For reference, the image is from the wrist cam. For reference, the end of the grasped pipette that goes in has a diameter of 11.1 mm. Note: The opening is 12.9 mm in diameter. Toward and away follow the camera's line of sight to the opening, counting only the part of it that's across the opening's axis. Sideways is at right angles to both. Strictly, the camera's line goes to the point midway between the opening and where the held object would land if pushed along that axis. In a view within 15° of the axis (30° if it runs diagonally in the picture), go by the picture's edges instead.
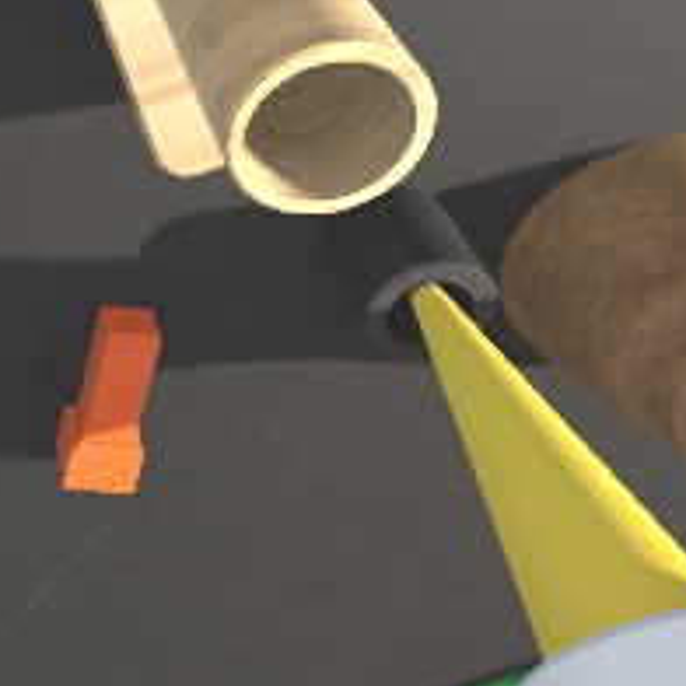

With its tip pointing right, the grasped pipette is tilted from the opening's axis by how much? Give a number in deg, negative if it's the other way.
-0.9

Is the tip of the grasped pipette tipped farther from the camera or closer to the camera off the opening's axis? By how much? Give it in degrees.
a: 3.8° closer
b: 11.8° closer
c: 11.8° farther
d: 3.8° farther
b

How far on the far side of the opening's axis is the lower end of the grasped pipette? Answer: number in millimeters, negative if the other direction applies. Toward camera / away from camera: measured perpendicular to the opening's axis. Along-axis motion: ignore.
11.7

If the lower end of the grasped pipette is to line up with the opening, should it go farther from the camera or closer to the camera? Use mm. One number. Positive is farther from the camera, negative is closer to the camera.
-11.7
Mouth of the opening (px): [328, 133]
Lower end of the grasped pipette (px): [425, 295]
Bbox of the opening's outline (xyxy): [243, 60, 417, 201]
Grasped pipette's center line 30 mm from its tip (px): [635, 632]
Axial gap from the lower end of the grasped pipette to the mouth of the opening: 9.0 mm
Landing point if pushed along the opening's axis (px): [389, 234]
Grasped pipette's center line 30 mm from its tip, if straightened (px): [596, 583]
